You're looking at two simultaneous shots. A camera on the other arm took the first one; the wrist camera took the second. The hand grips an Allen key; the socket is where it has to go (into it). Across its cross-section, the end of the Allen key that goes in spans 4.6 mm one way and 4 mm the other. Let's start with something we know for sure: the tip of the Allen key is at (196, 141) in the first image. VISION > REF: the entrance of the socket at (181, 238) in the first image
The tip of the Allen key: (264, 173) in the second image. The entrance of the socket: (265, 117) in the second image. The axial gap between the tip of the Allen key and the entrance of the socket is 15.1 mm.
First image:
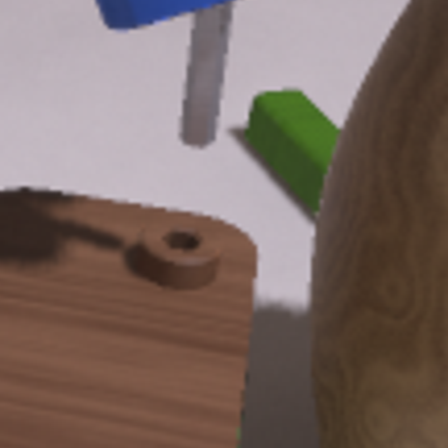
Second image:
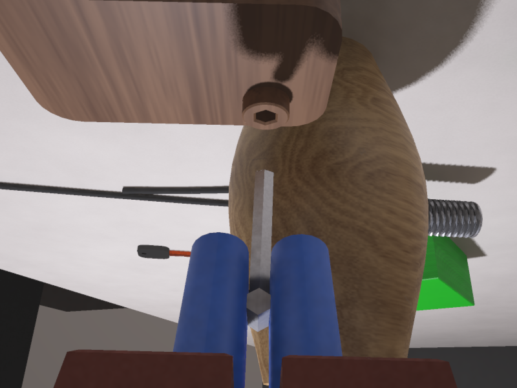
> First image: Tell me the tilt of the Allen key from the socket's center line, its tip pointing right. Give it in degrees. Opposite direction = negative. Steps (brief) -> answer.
Tip at (196, 141)
10 mm back along its center line: (205, 71)
If it were straight, that would be at (210, 71)
The difference has a component of 5.1 px left
At about 8.11 px/mm, that's 5.1 / 8.11 = 0.6 mm
Its rear end leans asin(0.6 / 10) = 3° that way, so its tip points right
Answer: 3
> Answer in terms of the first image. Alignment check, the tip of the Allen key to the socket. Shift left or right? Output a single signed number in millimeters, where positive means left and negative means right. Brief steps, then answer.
Tip at (196, 141), socket at (181, 238)
Gap along the axis ≈ 15.1 mm
Pushed straight in, it lands at (177, 237)
Its miss has a component of 4.2 px left
Scale that way ≈ 7.5 px/mm
Offset = 4.2 / 7.5 = 0.6 mm
Answer: -0.6
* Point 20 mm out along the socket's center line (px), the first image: (208, 108)
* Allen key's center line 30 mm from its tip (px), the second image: (258, 308)
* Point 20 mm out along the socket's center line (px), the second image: (263, 195)
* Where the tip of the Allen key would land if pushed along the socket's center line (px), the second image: (265, 116)
